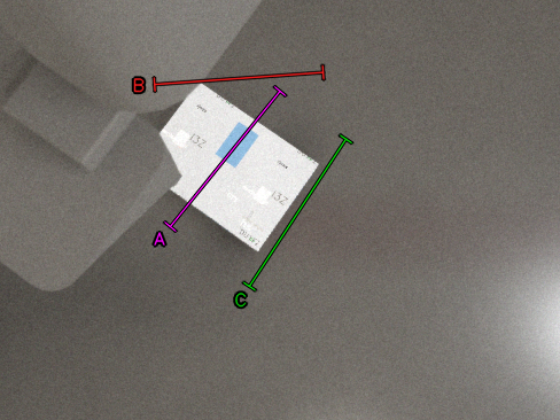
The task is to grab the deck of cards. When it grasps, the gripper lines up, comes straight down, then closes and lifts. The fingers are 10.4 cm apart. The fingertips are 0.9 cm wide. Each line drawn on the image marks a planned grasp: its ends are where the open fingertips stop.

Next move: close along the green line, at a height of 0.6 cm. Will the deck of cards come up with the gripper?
No
